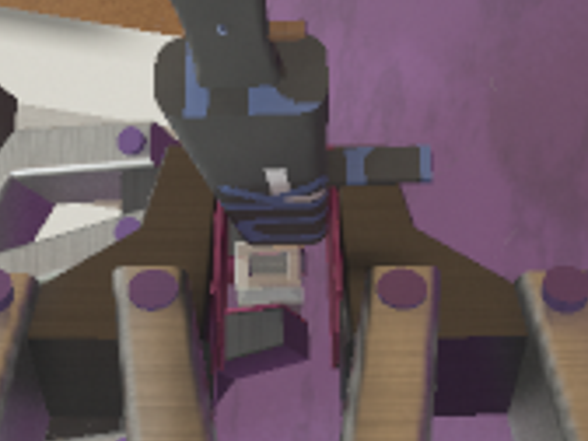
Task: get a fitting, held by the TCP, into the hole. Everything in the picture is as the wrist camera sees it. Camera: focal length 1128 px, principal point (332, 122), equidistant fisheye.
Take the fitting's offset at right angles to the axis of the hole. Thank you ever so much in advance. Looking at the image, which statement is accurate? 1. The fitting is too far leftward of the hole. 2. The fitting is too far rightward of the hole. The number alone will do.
2
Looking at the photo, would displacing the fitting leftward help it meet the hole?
Yes
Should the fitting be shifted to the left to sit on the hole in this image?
Yes
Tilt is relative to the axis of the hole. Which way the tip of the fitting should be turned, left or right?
It should be turned to the left.
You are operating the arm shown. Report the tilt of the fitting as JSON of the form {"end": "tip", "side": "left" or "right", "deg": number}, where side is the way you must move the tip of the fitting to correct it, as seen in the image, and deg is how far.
{"end": "tip", "side": "left", "deg": 5}
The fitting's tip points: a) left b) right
b
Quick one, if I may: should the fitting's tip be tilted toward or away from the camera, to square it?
Toward
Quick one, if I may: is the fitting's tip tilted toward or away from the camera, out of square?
Away
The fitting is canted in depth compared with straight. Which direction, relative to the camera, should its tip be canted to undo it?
Toward the camera
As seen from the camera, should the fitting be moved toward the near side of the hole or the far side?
far
